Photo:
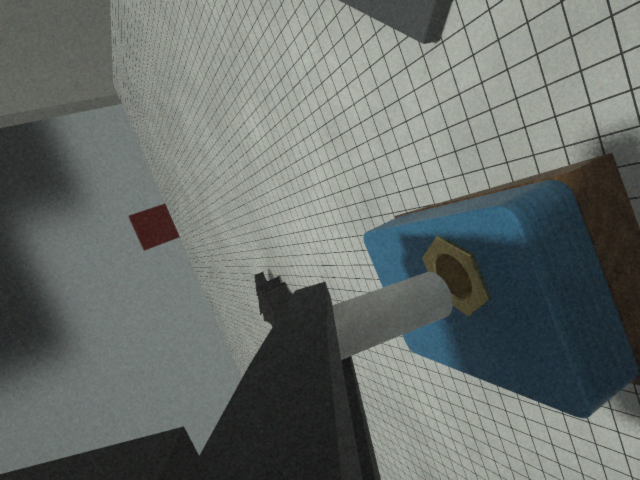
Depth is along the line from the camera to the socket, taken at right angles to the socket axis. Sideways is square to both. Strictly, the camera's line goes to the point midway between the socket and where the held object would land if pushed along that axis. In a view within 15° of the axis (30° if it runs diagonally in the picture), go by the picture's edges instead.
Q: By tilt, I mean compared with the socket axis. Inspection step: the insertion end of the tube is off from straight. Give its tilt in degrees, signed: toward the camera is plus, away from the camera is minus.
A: -4°

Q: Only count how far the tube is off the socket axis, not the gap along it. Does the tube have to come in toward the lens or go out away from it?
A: out

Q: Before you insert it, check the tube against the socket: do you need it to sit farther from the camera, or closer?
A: Farther

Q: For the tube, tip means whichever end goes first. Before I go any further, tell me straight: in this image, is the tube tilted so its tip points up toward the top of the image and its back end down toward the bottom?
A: No

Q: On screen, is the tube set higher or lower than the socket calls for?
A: lower

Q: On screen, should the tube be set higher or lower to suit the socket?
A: higher
